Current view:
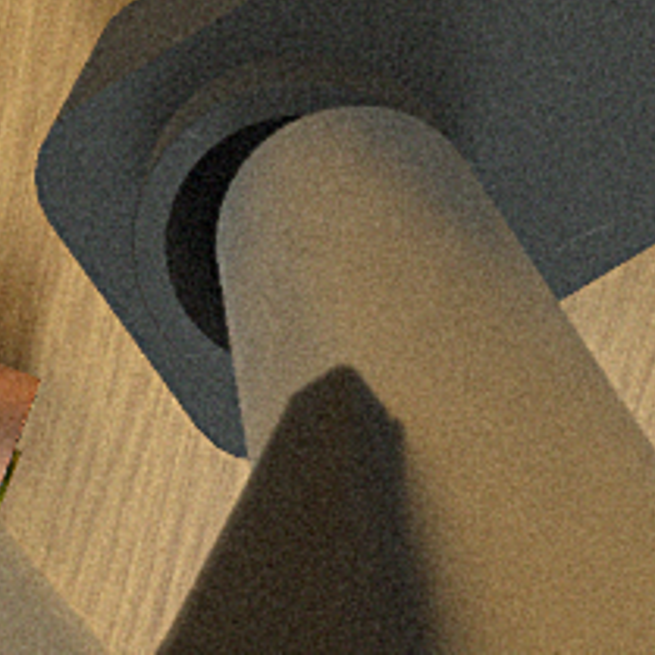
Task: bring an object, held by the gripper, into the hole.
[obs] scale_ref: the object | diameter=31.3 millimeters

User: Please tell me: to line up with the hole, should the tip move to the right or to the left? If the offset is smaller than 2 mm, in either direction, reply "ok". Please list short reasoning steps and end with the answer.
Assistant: Tip at (352,236), hole at (302,245)
Gap along the axis ≈ 4.0 mm
Pushed straight in, it lands at (352,222)
Its miss has a component of 49.8 px to the right
Scale that way ≈ 8.49 px/mm
Offset = 49.8 / 8.49 = 5.9 mm
=> left

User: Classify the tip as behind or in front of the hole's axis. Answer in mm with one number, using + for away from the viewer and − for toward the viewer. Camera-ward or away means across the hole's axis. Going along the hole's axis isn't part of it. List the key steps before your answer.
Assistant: Tip at (352,236), hole at (302,245)
Gap along the axis ≈ 4.0 mm
Pushed straight in, it lands at (352,222)
Its miss has a component of 22.6 px toward the viewer
Scale that way ≈ 7.99 px/mm
Offset = 22.6 / 7.99 = 2.8 mm
=> -2.8

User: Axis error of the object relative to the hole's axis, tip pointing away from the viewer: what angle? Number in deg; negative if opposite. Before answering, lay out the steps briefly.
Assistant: If it were straight, the object would be seen about 23° from end-on
It's seen about 23° from end-on
Its back end leans 23 - 23 = 0°
=> 0

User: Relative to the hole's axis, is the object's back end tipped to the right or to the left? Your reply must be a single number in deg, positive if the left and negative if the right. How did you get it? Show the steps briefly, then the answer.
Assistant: Tip at (352,236)
50 mm back along its center line: (438,458)
If it were straight, that would be at (361,473)
The difference has a component of 77.2 px to the right
At about 11.91 px/mm, that's 77.2 / 11.91 = 6.5 mm
Its back end leans asin(6.5 / 50) = 7° that way, so its tip points to the left
=> -7

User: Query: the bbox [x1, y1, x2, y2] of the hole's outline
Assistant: [165, 115, 437, 372]

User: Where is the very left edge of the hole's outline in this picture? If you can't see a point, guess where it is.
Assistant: (164,246)

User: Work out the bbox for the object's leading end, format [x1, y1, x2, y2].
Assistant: [217, 106, 483, 363]

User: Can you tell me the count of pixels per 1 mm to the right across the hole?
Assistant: 8.5

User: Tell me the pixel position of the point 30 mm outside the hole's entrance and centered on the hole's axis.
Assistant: (296,367)
